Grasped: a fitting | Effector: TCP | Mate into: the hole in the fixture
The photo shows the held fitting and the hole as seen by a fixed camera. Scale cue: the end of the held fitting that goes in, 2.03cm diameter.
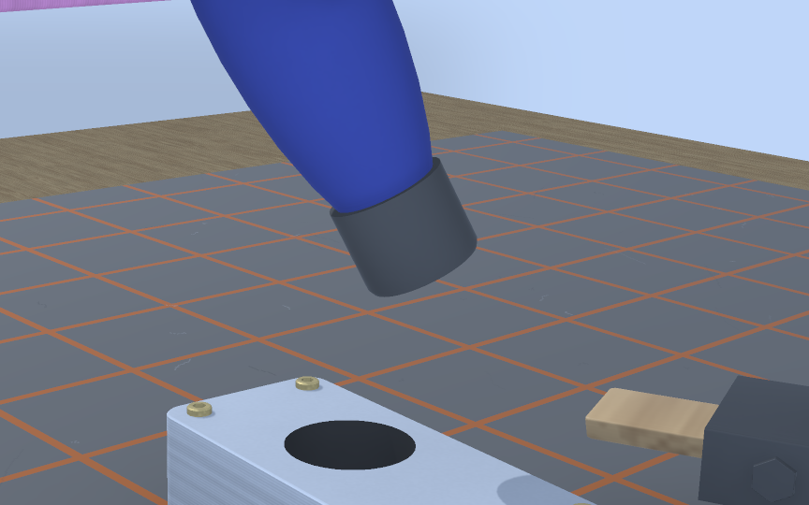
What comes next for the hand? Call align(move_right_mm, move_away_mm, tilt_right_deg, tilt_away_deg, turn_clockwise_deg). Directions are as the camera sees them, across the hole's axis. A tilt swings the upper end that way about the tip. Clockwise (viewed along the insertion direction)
align(-11.9, 2.8, 27, 3, 0)
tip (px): [424, 267]
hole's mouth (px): [349, 444]
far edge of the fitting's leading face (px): [422, 250]
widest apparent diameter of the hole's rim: 132 px
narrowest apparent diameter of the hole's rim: 50 px
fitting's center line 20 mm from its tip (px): [372, 162]
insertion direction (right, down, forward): [-0.03, 0.97, 0.26]
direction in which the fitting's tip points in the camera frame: [0.43, 0.86, 0.27]
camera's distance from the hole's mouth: 26.1 cm
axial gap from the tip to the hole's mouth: 33.4 mm
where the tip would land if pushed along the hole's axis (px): [417, 452]
